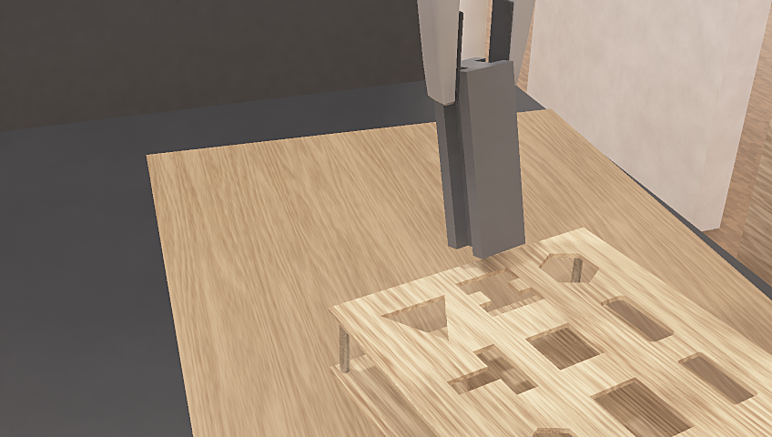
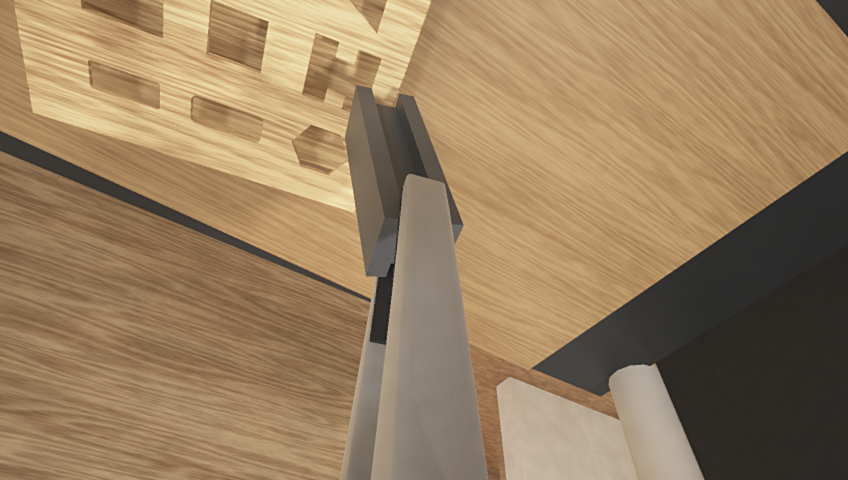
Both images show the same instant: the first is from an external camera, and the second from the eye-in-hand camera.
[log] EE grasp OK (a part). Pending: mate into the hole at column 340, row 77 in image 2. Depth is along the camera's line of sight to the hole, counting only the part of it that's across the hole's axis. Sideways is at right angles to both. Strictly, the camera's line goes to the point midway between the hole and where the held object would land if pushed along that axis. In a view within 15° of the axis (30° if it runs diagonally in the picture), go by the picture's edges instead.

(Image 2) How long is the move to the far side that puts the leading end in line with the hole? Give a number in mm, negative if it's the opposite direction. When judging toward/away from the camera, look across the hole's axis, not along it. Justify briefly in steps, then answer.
Image 2: leading end at (378, 117), hole at (340, 77)
Image 1: leading end at (486, 244), hole at (499, 291)
Let g be the gap along the axis, d the offset away from image 2's camera, and s the offset to the right in image 2
s ≈ 22.4 mm
In image 2 it looks 8.9 mm out along the axis: 0.4 g + 0.91 d - 0.11 s = 8.9
In image 1 it looks 22.3 mm out along the axis: 0.83 g + 0.36 d + 0.43 s = 22.3
Solving: g = 12.2 mm, d = 7.1 mm
Final answer: -7.1

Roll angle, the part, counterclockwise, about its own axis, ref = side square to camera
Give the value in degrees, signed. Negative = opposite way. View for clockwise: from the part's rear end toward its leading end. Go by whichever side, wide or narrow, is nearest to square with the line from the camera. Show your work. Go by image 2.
Across its leading end, its midline runs from (350, 112) to (405, 121)
Square to the camera, that would run from (350, 124) to (406, 110)
So it's rolled about 27° clockwise
Final answer: -27

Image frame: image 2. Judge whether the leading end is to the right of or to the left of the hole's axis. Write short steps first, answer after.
Leading end at (378, 117), hole at (340, 77)
Gap along the axis ≈ 12.2 mm
Pushed straight in, it lands at (380, 106)
Its miss has a component of 47.1 px right
Scale that way ≈ 2.11 px/mm
Offset = 47.1 / 2.11 = 22.3 mm
Final answer: Right

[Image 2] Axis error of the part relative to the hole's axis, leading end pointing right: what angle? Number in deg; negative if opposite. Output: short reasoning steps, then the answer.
Leading end at (378, 117)
50 mm back along its center line: (395, 180)
If it were straight, that would be at (366, 173)
The difference has a component of 29.2 px right
At about 2.52 px/mm, that's 29.2 / 2.52 = 11.6 mm
Its rear end leans asin(11.6 / 50) = 13° that way, so its leading end points left
Final answer: -13

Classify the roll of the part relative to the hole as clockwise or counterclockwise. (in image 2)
Counterclockwise

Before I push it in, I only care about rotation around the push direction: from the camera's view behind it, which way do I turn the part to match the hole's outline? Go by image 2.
Clockwise

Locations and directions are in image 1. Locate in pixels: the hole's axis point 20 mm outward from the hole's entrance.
(503, 256)

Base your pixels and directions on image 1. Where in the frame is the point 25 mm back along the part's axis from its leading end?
(482, 197)

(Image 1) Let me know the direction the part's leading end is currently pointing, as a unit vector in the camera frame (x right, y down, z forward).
[0.11, 0.94, 0.32]

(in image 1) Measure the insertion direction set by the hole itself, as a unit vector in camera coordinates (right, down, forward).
[-0.01, 0.86, 0.51]

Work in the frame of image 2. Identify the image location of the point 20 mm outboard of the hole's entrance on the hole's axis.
(333, 94)

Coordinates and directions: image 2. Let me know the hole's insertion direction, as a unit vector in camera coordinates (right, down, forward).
[0.02, -0.65, 0.76]

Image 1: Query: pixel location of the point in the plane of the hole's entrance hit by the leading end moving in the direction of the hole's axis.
(484, 265)
